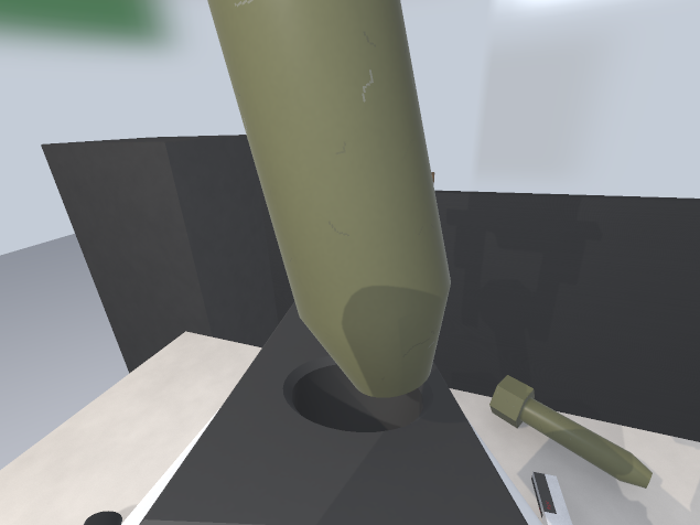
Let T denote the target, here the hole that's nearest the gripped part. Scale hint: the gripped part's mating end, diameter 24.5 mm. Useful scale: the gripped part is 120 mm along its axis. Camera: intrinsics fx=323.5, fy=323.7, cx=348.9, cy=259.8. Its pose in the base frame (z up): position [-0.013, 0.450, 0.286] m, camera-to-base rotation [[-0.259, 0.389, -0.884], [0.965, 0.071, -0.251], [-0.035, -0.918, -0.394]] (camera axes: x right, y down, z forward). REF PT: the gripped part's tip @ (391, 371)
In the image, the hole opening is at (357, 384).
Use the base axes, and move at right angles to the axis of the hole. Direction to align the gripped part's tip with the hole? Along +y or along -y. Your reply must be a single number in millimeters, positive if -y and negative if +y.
8.0
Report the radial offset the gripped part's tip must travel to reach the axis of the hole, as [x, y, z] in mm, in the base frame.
[-10.0, -8.0, -3.0]
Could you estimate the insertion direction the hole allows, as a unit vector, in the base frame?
[0.29, 0.00, -0.96]
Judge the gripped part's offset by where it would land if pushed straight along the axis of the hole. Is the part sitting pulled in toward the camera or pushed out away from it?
Pulled in toward the camera, 11.6 mm.
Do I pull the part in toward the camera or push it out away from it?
Push it out away from the camera, 11.6 mm.
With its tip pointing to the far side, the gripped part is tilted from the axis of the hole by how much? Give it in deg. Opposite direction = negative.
7
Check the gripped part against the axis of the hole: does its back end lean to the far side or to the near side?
Near side
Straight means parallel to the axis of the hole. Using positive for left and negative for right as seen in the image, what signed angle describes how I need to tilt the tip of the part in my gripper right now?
15°
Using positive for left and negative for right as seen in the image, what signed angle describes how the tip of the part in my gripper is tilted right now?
-15°
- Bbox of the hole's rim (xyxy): [291, 357, 423, 425]
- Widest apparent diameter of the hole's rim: 132 px
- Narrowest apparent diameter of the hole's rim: 68 px
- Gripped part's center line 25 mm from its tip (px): (357, 229)
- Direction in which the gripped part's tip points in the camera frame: [0.23, 0.95, 0.21]
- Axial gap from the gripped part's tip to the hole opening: 9.0 mm
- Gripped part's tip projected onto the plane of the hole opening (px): (388, 420)
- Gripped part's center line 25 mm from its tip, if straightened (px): (400, 224)
